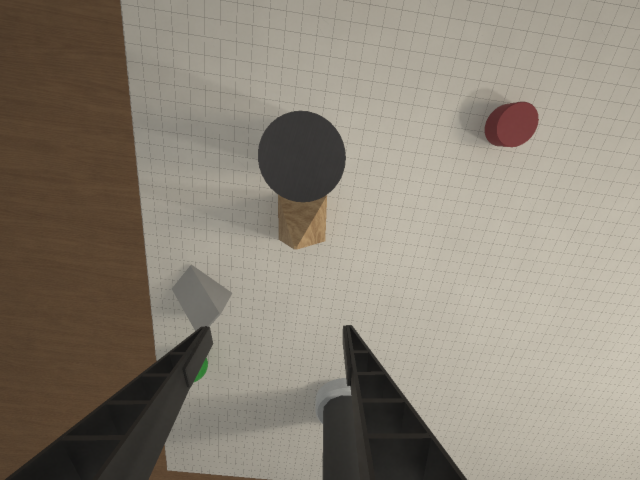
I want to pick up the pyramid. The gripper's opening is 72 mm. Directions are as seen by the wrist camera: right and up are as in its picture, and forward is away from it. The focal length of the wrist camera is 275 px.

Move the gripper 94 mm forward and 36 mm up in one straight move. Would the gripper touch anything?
No.

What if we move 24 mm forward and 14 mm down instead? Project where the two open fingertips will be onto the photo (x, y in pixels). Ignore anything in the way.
(226, 343) and (339, 342)

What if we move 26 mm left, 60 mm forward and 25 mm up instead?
(208, 275) and (301, 274)

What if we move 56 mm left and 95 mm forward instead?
(190, 298) and (270, 297)

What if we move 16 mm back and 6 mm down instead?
(199, 359) and (345, 358)
